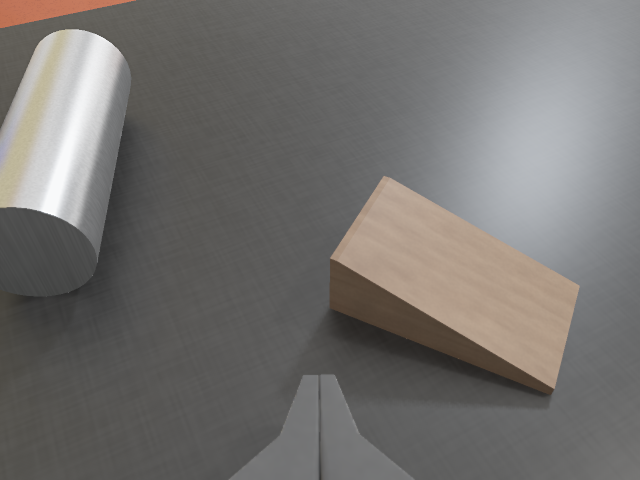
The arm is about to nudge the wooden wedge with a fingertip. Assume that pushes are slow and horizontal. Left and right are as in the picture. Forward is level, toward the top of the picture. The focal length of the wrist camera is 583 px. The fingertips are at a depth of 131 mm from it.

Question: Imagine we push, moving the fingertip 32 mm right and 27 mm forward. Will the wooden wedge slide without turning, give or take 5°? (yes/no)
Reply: no
